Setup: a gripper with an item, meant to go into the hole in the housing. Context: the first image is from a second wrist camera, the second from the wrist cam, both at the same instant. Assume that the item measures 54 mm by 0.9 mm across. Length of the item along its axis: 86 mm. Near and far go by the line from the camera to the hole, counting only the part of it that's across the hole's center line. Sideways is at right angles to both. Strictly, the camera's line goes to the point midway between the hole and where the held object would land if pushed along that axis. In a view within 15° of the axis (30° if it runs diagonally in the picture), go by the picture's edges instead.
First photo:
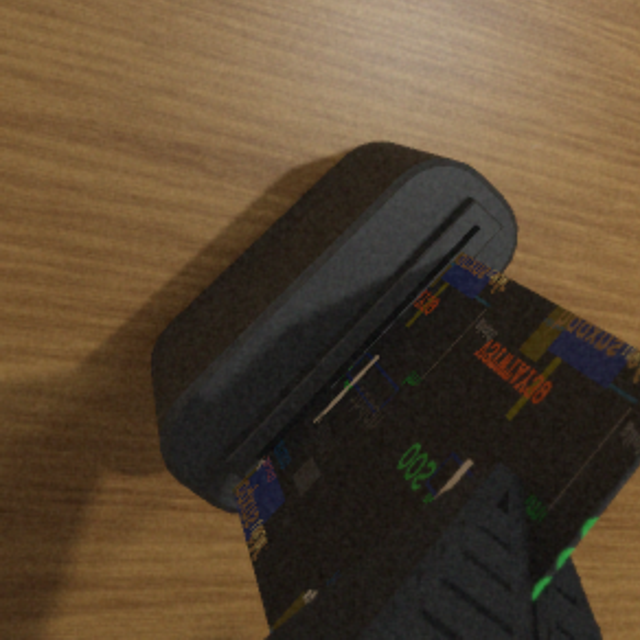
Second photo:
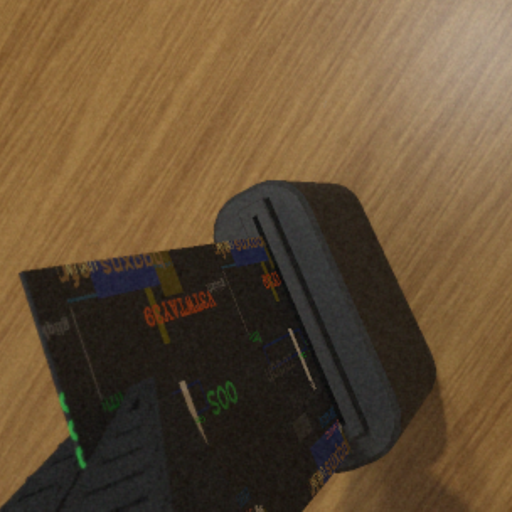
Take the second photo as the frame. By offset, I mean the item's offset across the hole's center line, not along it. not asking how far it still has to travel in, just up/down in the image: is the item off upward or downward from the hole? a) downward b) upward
a
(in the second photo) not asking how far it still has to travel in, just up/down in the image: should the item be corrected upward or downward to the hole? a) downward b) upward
b
